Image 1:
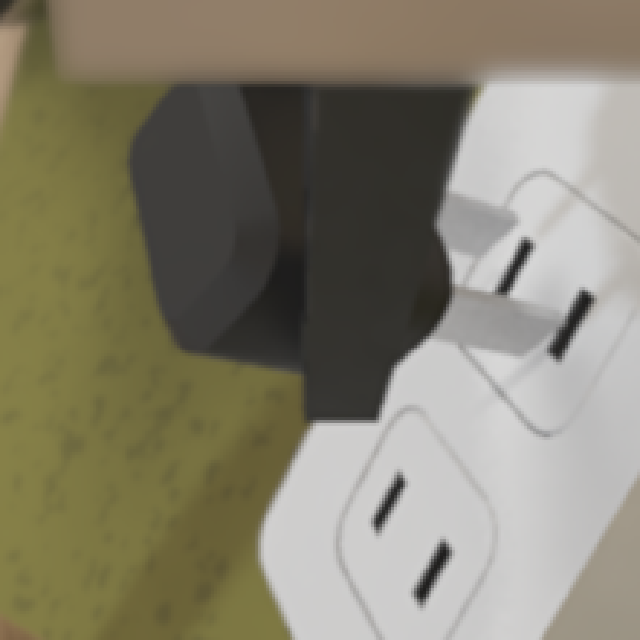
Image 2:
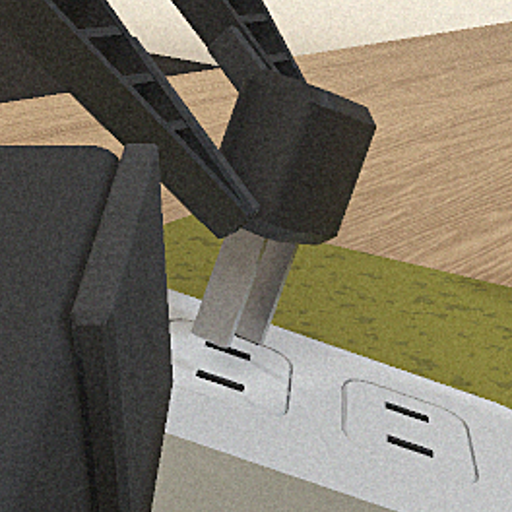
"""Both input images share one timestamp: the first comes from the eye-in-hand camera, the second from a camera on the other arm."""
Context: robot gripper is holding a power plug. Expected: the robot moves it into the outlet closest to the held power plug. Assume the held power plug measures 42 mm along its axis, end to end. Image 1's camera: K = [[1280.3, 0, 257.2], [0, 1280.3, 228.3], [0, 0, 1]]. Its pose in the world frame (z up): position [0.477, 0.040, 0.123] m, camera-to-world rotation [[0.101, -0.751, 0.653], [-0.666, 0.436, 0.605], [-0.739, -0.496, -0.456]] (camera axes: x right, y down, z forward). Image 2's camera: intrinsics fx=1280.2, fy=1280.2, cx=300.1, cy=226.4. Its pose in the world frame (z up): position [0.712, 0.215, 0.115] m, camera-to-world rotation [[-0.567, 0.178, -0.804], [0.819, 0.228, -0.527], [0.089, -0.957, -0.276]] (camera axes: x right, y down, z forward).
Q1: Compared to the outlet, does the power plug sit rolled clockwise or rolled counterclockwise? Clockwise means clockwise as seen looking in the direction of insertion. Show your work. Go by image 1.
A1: Across its tip, its midline runs from x=500, y=302 to x=542, y=266
Matched to the outlet, that would run from x=507, y=310 to x=535, y=257
So it's rolled about 25° clockwise
=> Clockwise

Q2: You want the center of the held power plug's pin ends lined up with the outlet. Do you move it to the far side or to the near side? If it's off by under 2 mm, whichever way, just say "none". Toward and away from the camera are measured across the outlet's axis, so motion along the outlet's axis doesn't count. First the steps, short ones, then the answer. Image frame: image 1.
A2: Image 1: tip at x=521, y=284, outlet at x=540, y=296
Image 2: tip at x=227, y=340, outlet at x=224, y=364
Let g be the gap along the axis, d the offset away from image 1's camera, and s the offset downward in image 1
s ≈ -0.6 mm
In image 1 it looks 2.2 mm out along the axis: 0.8 g + 0.59 d = 2.2
In image 2 it looks 3.8 mm out along the axis: 0.92 g - 0.37 d + 0.12 s = 3.8
Solving: g = 3.7 mm, d = -1.3 mm
=> none

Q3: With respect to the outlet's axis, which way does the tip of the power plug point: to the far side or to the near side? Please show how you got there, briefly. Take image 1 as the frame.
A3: If it were straight, the power plug would be seen about 55° from end-on
It's seen about 44° from end-on
Its rear end leans 55 - 44 = 11° to the near side, so its tip points to the far side
=> Far side
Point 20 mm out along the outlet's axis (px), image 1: x=380, y=242
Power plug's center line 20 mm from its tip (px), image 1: x=373, y=245
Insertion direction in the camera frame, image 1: [0.87, 0.29, 0.40]
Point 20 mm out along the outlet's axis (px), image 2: x=266, y=250
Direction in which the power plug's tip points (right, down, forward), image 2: [-0.34, 0.94, 0.09]
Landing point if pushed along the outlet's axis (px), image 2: x=219, y=360
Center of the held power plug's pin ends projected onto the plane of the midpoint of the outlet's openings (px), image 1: x=549, y=293

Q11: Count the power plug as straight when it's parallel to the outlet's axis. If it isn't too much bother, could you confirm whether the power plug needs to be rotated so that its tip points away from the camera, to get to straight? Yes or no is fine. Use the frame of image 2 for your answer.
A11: Yes

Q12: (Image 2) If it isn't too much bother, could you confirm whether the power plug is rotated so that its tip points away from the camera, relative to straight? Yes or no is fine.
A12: No
